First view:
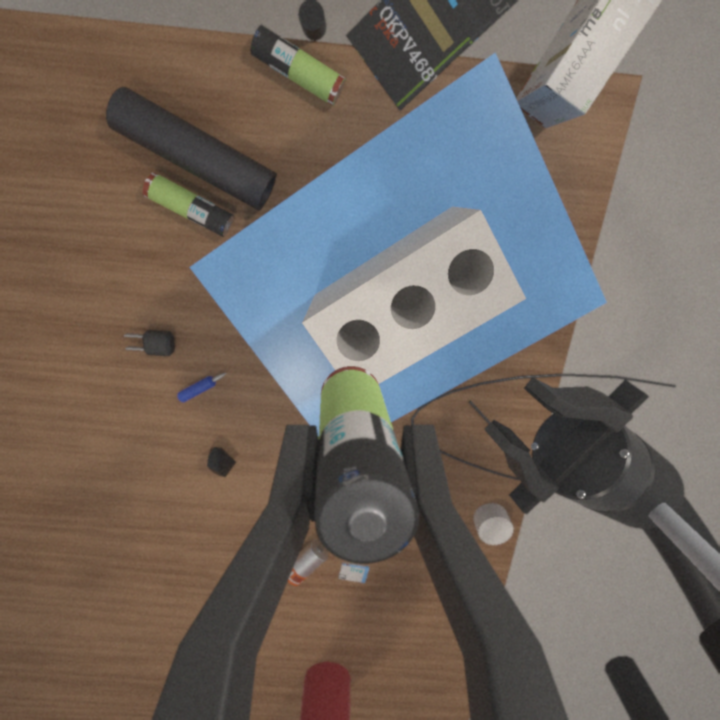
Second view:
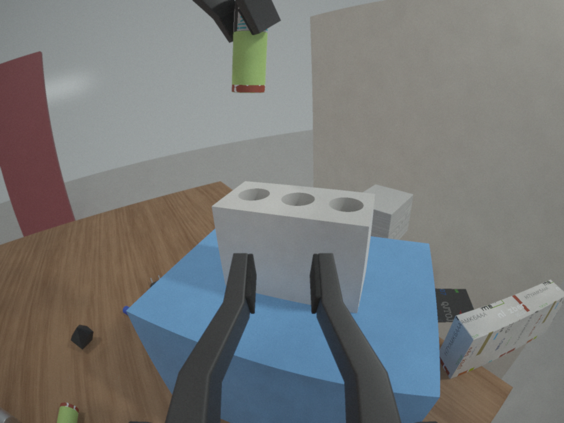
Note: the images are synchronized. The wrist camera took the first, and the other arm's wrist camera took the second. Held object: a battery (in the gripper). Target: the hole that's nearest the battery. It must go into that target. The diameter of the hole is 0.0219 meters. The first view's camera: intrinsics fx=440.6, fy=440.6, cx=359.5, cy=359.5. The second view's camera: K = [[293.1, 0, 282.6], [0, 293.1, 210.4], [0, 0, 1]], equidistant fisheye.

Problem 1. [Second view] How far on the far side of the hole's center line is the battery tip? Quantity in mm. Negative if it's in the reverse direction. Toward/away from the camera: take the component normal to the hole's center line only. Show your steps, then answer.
The second view: tip at [248, 92], hole at [254, 194]
The first view: tip at [350, 393], hole at [358, 340]
Let g be the gap along the axis, d the offset away from the second view's camera, and s the offset to the right in the second view
s ≈ 1.1 mm
In the second view it looks 64.9 mm out along the axis: 0.93 g + 0.37 d = 64.9
In the first view it looks -2.5 mm across the axis (right is positive): -0.87 d + 0.5 s = -2.5
Solving: g = 68.4 mm, d = 3.5 mm
Final answer: 3.5
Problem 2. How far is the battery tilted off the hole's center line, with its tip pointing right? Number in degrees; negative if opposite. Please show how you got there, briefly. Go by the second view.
Tip at [248, 92]
30 mm back along its center line: [249, 45]
If it were straight, that would be at [245, 46]
The difference has a component of 4.2 px right
At about 1.62 px/mm, that's 4.2 / 1.62 = 2.6 mm
Its back end leans asin(2.6 / 30) = 5° that way, so its tip points left
Final answer: -5
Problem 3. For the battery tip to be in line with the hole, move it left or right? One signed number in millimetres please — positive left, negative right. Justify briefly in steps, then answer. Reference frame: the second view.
Tip at [248, 92], hole at [254, 194]
Gap along the axis ≈ 68.5 mm
Pushed straight in, it lands at [255, 192]
Its miss has a component of 1.6 px right
Scale that way ≈ 1.45 px/mm
Offset = 1.6 / 1.45 = 1.1 mm
Final answer: 1.1
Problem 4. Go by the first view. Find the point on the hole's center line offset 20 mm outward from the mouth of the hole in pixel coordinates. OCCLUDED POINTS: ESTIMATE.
[358, 354]
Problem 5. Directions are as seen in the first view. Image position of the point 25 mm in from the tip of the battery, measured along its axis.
[354, 424]
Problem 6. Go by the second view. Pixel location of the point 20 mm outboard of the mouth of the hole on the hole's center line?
[251, 166]
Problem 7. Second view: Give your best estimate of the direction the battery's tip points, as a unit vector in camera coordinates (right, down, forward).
[-0.05, 0.89, 0.45]
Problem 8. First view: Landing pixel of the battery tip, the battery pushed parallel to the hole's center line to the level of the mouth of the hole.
[353, 335]
